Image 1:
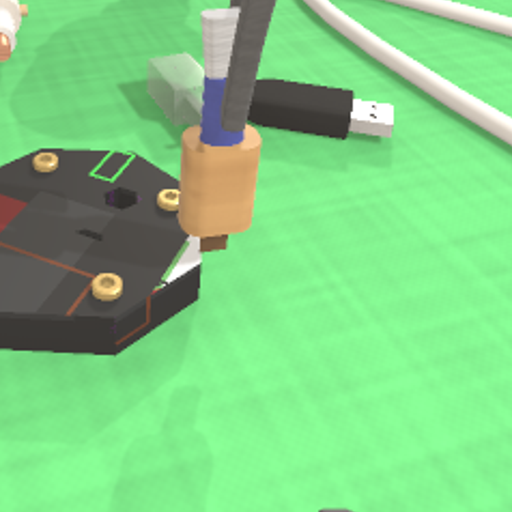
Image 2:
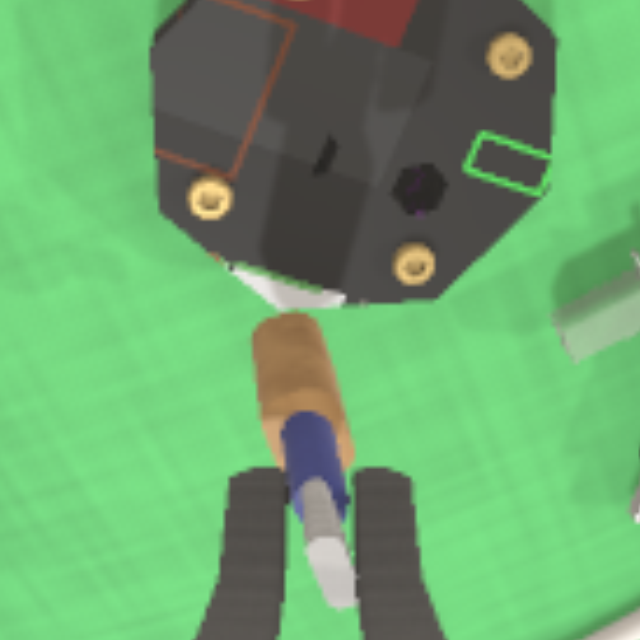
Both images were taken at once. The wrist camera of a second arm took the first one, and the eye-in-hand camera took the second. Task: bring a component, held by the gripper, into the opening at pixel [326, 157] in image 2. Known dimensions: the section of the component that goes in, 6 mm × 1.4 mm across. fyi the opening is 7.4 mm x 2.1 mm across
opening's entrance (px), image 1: x=91, y=234
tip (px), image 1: x=211, y=248
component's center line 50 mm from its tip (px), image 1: x=231, y=29
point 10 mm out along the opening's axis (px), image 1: x=90, y=198
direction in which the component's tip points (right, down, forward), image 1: [-0.01, 0.85, 0.53]
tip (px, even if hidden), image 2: x=288, y=330
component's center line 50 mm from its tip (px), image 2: x=330, y=554
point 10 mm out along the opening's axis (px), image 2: x=334, y=183
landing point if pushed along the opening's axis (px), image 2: x=286, y=321
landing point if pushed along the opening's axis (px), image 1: x=211, y=258
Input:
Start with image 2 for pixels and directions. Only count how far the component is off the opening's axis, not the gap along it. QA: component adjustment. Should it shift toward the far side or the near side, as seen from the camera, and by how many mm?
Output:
Near side, 24.9 mm
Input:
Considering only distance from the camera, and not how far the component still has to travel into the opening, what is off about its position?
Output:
It is too far from the camera
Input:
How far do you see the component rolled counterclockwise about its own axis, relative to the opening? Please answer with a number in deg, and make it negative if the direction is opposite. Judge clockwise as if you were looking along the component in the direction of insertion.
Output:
38
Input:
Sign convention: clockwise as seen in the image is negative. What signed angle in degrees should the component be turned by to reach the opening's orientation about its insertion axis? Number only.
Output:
-38
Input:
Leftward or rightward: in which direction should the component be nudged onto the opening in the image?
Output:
Rightward
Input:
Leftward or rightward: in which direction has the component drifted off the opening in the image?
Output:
Leftward
